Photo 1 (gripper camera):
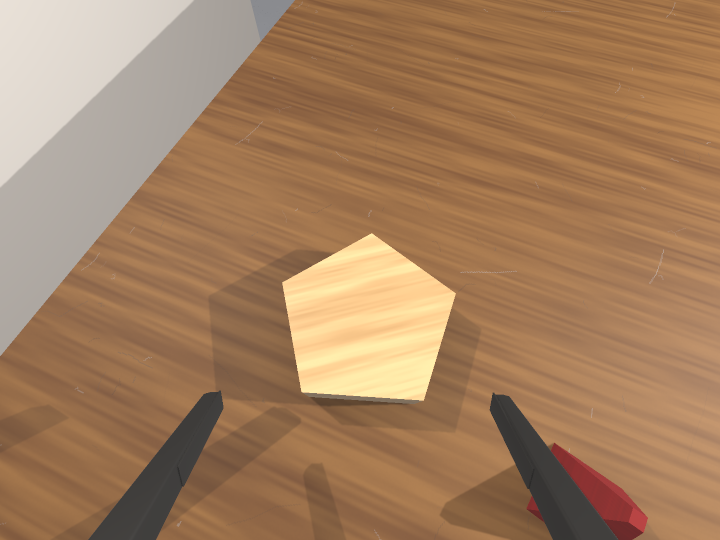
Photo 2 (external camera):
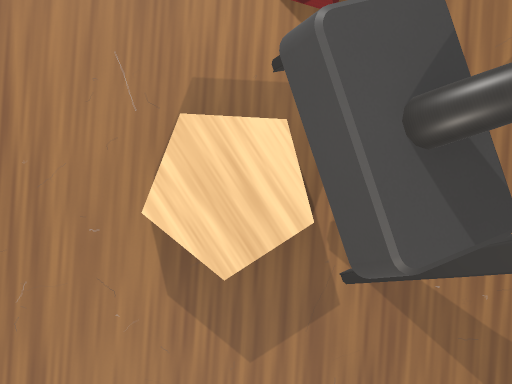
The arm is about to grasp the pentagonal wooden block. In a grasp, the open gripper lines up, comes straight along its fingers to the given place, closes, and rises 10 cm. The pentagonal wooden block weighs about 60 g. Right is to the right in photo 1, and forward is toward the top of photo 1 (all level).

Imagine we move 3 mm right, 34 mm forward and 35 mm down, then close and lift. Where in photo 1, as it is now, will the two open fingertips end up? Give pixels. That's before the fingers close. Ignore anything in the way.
[267, 325] and [459, 327]

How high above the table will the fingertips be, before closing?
12 mm

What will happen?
It's held firmly, and lifts cleanly.

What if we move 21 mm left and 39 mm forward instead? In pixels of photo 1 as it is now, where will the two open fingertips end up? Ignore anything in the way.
[183, 290] and [419, 293]

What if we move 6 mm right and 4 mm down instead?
[242, 399] and [503, 402]

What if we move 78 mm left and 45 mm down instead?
[84, 406] and [283, 407]

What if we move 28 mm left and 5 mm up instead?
[129, 397] and [410, 400]

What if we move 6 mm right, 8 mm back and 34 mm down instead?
[263, 424] and [479, 426]
